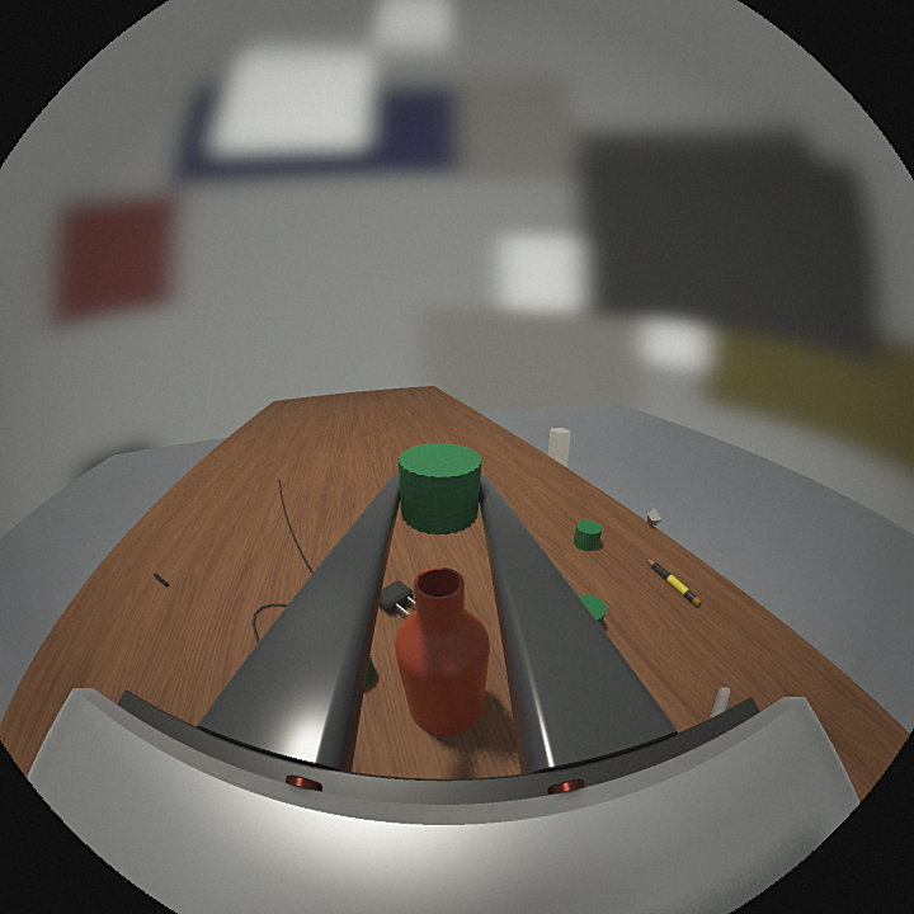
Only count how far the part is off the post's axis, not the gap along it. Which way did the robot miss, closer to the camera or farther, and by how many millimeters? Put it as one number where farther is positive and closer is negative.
+2.3 mm
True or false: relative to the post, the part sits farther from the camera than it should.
True
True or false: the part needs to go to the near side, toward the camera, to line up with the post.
True
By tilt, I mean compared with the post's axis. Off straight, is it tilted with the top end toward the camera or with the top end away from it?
Top toward
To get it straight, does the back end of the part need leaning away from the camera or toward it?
Away from the camera
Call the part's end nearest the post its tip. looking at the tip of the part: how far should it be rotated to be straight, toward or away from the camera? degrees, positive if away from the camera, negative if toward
-3.4°
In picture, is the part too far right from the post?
Yes
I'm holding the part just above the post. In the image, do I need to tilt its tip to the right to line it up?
Yes
